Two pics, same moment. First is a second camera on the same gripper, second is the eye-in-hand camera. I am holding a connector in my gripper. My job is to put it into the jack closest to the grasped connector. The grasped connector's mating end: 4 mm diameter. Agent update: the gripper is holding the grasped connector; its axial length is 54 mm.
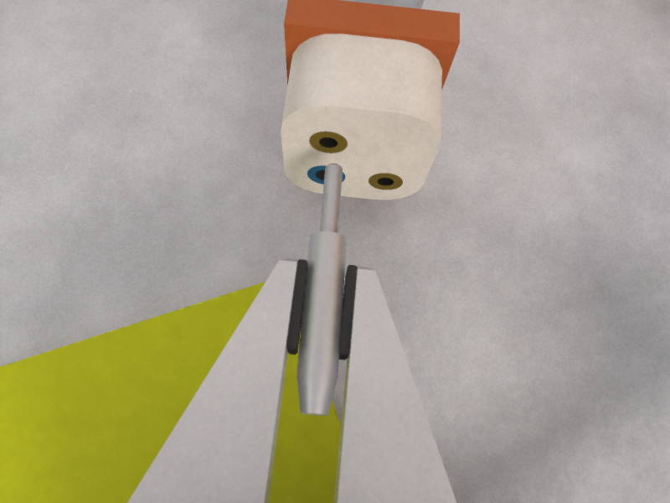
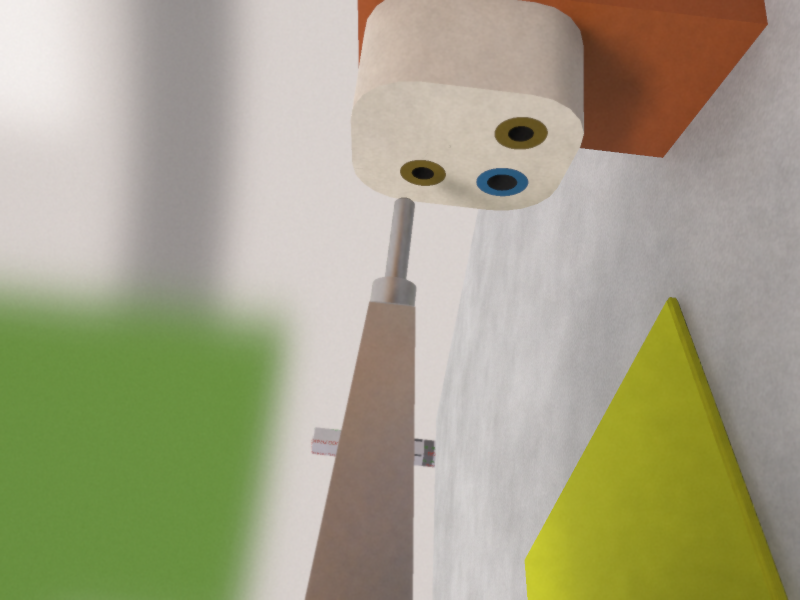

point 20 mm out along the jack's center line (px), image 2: (413, 263)
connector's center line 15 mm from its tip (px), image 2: (396, 271)
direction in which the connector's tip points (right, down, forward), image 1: [0.07, -0.93, 0.36]
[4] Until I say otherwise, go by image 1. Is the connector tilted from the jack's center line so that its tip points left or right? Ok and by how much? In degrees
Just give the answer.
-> 1.2° left
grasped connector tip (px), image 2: (405, 201)
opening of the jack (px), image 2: (422, 173)
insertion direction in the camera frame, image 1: [0.09, -0.93, 0.36]
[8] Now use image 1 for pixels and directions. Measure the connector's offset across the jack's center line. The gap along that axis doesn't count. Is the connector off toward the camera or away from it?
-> toward
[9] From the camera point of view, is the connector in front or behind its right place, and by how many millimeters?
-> In front, 2.9 mm
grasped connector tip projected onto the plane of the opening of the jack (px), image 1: (337, 136)
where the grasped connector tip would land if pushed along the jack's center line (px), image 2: (409, 165)
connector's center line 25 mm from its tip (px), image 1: (325, 269)
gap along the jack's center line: 8.0 mm
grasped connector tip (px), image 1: (334, 166)
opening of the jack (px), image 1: (328, 142)
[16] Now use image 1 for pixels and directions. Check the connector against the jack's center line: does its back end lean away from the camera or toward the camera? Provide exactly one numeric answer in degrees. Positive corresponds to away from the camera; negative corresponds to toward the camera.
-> -0.5
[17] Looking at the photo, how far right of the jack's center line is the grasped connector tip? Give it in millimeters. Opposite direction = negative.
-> 1.9
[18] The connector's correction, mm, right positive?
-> -1.9 mm
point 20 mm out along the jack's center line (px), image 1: (319, 218)
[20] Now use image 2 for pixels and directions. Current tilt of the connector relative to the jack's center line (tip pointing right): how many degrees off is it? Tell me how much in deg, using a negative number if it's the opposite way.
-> 0.5
